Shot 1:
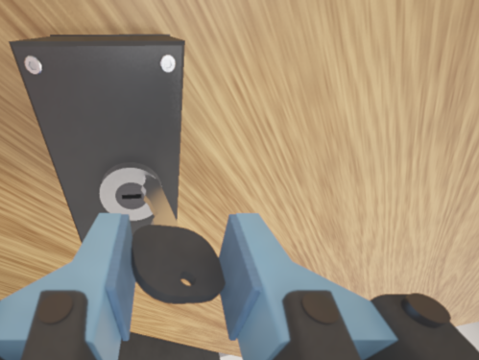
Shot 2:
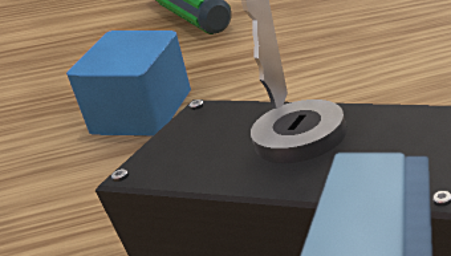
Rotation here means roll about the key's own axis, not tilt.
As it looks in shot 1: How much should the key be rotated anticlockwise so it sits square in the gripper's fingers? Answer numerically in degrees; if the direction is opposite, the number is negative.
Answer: 18

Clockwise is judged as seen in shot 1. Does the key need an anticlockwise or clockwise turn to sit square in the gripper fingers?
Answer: Anticlockwise

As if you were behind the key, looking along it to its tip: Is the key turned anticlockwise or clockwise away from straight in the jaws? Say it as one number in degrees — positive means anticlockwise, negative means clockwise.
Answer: -18

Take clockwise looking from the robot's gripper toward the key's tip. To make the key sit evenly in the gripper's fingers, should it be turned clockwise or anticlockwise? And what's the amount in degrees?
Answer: Anticlockwise, 18°
